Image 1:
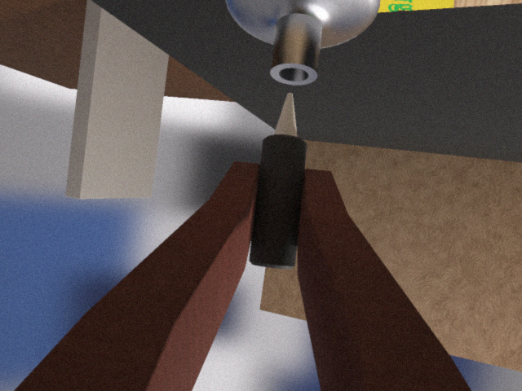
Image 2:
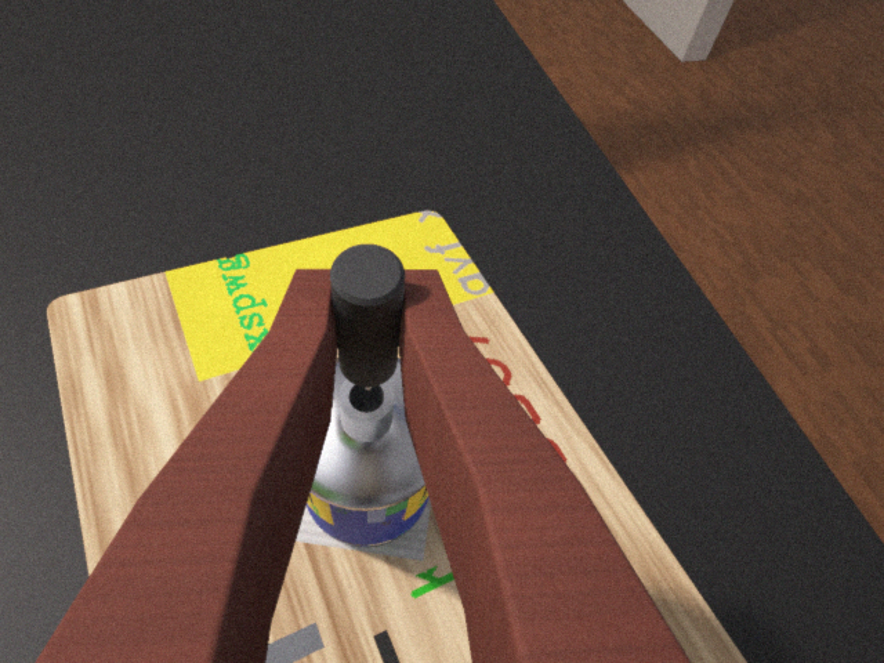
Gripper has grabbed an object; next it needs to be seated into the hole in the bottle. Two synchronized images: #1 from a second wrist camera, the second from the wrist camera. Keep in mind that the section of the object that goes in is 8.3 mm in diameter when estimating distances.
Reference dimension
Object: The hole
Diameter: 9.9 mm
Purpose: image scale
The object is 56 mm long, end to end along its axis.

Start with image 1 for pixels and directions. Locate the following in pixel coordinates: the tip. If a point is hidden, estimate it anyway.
(290, 93)
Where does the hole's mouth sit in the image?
(293, 74)
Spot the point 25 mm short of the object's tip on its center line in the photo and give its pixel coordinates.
(282, 167)
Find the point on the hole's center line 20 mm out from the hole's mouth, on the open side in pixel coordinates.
(287, 132)
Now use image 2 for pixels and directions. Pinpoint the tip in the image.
(368, 387)
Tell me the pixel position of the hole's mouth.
(366, 396)
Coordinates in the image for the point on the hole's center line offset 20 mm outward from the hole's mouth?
(366, 365)
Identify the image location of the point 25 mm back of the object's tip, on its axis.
(368, 345)
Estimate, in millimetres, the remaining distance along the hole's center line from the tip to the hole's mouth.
6.8 mm
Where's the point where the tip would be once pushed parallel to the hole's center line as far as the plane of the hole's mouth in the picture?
(368, 396)
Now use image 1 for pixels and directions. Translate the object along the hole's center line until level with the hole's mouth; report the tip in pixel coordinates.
(292, 74)
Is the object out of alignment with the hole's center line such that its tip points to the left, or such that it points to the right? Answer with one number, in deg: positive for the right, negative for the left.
0
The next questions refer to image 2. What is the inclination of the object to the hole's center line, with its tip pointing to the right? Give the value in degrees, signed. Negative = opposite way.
0
